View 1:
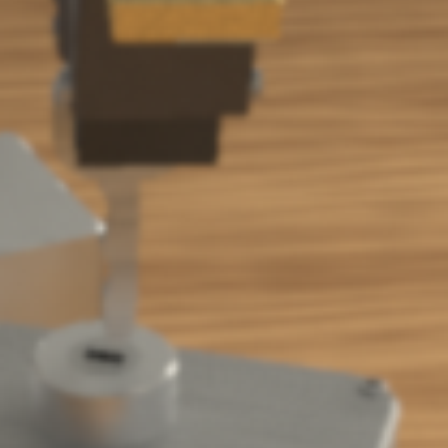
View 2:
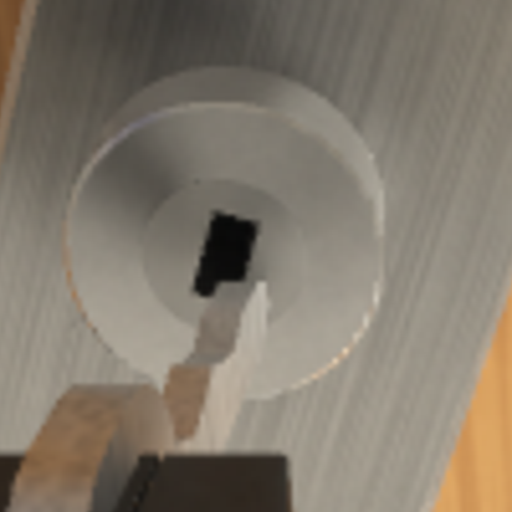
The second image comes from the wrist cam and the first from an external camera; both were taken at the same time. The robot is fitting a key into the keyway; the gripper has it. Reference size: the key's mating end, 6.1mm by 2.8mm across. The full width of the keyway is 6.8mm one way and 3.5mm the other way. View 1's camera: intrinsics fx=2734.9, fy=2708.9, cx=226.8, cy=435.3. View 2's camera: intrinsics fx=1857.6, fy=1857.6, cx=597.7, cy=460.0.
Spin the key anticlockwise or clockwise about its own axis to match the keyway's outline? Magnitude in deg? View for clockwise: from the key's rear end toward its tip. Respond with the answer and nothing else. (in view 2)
clockwise, 19.6°

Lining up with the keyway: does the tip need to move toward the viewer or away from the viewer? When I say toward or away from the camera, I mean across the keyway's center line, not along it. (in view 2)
toward

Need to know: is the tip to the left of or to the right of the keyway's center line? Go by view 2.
right

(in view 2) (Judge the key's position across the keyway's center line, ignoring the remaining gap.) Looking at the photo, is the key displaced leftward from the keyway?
No

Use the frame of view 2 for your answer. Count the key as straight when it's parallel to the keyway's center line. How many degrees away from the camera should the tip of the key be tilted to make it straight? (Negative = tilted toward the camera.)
2.2°

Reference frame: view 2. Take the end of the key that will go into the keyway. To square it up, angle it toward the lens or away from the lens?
Away from the lens
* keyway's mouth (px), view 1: (104, 356)
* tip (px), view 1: (116, 341)
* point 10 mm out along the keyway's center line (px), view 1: (104, 304)
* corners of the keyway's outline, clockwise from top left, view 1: (86, 348), (127, 354), (121, 365), (81, 359)
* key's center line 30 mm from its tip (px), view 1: (120, 189)
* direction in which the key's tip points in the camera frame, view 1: [-0.05, 0.77, 0.64]
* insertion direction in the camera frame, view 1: [-0.03, 0.83, 0.56]
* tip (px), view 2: (248, 293)
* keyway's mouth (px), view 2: (225, 258)
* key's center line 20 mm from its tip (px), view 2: (195, 411)
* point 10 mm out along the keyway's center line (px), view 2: (214, 308)
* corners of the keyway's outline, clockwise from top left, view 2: (213, 209), (260, 223), (236, 306), (190, 293)
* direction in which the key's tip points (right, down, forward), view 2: [0.00, -0.46, 0.89]
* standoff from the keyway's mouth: 1.9 mm
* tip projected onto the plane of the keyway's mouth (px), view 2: (249, 283)
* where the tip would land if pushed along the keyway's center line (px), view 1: (116, 350)

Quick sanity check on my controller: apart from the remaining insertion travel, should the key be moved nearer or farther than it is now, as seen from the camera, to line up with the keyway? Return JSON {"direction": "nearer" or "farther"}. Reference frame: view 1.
{"direction": "nearer"}

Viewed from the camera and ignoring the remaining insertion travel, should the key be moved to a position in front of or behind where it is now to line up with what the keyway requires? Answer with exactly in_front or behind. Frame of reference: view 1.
in_front
